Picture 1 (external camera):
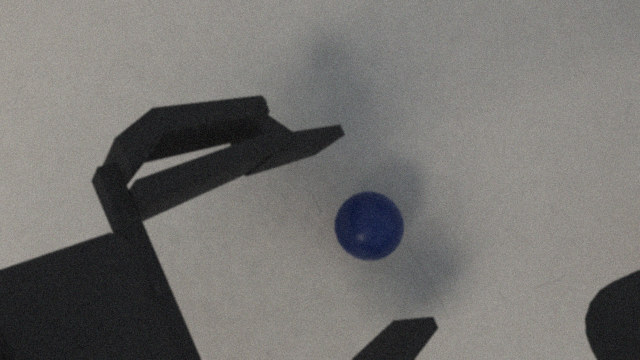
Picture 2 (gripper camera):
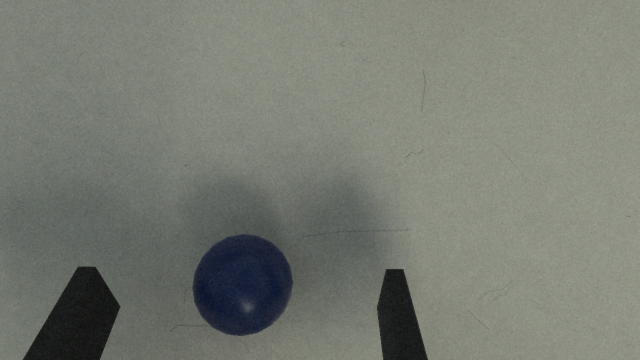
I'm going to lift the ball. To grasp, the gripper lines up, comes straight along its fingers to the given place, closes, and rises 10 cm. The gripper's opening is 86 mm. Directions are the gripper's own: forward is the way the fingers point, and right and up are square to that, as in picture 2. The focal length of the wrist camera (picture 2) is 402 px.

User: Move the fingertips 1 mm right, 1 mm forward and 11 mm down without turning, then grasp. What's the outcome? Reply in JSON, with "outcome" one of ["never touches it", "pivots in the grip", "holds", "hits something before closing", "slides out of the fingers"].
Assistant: {"outcome": "holds"}

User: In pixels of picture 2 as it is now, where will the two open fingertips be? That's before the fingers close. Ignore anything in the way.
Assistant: [123, 304] and [378, 306]
